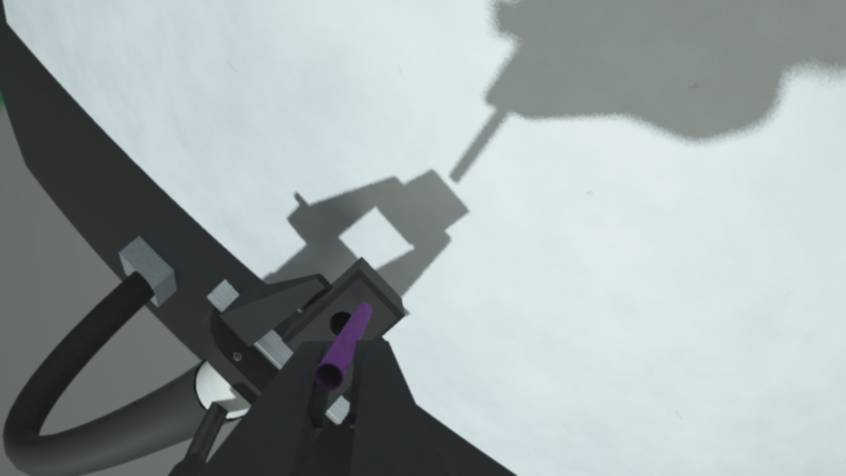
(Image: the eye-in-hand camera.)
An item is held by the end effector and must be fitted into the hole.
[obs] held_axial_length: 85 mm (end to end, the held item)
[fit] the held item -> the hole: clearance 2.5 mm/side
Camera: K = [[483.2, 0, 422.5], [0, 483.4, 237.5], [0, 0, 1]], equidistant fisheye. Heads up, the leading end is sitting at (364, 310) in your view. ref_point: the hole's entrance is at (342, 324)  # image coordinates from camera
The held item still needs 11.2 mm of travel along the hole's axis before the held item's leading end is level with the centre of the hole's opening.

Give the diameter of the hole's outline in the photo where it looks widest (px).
27 px

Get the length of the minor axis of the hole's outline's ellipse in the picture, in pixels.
25 px

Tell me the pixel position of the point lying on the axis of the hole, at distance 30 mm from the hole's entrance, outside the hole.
(337, 351)

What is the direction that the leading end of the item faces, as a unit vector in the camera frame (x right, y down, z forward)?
[-0.03, -0.01, 1.00]

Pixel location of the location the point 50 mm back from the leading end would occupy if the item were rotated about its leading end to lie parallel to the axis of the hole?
(360, 360)

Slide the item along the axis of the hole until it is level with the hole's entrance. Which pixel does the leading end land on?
(365, 302)

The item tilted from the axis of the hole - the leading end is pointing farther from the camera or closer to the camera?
farther

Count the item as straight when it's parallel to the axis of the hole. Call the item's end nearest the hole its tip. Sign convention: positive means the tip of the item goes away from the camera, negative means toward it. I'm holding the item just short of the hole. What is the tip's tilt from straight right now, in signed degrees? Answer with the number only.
6

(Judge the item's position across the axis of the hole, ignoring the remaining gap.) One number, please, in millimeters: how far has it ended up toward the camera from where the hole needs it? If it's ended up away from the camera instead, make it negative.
+11 mm

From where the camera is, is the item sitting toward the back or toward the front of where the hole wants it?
front

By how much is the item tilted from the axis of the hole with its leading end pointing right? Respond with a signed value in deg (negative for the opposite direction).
5
